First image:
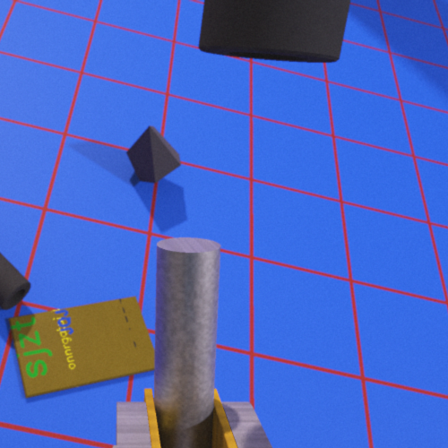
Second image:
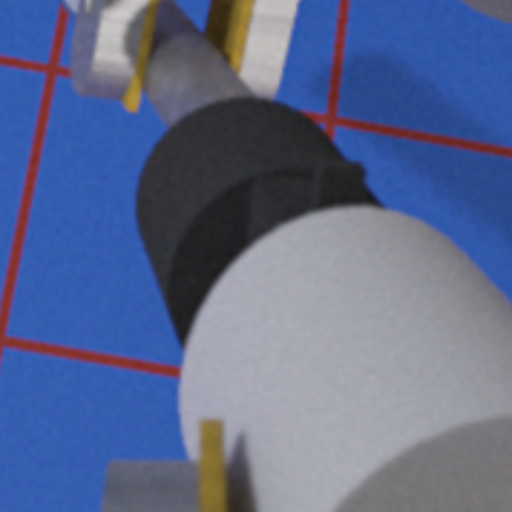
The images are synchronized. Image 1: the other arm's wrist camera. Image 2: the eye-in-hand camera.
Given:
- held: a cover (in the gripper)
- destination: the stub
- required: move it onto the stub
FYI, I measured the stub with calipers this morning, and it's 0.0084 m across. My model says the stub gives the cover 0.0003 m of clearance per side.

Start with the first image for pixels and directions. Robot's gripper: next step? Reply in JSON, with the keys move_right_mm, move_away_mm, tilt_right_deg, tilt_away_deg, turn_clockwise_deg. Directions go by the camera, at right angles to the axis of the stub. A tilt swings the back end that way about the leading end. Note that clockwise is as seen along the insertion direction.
{"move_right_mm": -8.4, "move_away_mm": 2.7, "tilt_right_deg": -6, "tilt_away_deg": 1, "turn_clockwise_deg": 0}
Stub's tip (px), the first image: [188, 244]
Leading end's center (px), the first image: [266, 56]
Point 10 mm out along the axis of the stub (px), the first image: [190, 168]
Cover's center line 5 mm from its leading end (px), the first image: [273, 9]
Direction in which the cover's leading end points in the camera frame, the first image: [-0.09, 0.96, 0.27]
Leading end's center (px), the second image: [241, 200]
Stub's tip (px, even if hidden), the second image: [246, 158]
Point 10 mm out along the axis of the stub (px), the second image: [278, 200]
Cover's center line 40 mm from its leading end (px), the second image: [376, 442]
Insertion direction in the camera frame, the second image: [-0.21, -0.25, 0.94]
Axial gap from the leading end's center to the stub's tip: 23.4 mm
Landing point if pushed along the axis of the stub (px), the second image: [171, 100]
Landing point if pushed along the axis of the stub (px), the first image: [254, 252]
